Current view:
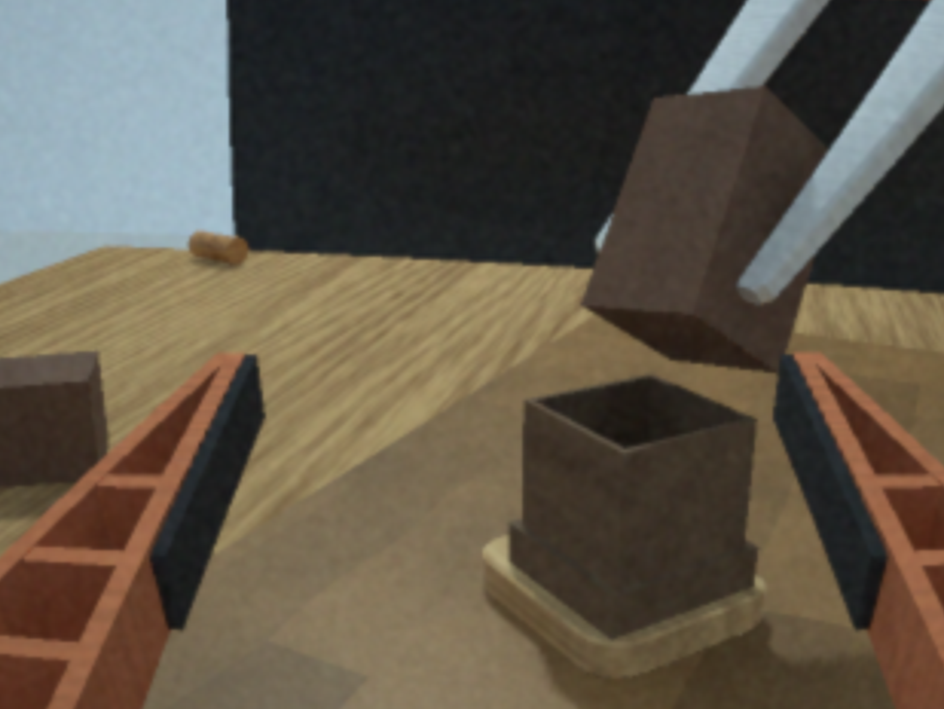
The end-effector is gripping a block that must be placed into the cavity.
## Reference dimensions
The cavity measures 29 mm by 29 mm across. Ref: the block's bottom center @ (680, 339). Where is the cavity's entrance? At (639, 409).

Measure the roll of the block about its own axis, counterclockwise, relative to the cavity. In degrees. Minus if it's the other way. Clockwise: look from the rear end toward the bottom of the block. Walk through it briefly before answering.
Across its bottom, its midline runs from (627, 334) to (738, 345)
Matched to the cavity, that would run from (631, 336) to (734, 343)
So it's rolled about 5° counterclockwise
Answer: 5
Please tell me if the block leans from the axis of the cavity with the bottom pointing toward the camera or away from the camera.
Toward
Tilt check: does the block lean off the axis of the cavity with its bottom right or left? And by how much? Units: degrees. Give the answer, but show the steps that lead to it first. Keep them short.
Bottom at (680, 339)
30 mm back along its center line: (726, 199)
If it were straight, that would be at (687, 181)
The difference has a component of 42.0 px right
At about 5.26 px/mm, that's 42.0 / 5.26 = 8.0 mm
Its rear end leans asin(8.0 / 30) = 15° that way, so its bottom points left
Answer: Left, 15°
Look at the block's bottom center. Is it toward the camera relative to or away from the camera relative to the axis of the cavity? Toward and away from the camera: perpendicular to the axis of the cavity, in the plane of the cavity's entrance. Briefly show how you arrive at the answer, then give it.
Bottom at (680, 339), cavity at (639, 409)
Gap along the axis ≈ 13.1 mm
Pushed straight in, it lands at (676, 405)
Its miss has a component of 6.1 px away from the camera
Scale that way ≈ 1.76 px/mm
Offset = 6.1 / 1.76 = 3.5 mm
Answer: Away
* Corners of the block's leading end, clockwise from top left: (580, 305), (692, 314), (779, 374), (670, 360)
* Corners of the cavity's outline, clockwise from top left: (533, 400), (650, 376), (746, 418), (624, 449)
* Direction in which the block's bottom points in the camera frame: [-0.34, 0.92, -0.17]
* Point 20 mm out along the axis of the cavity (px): (643, 307)
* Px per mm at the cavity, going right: 5.3
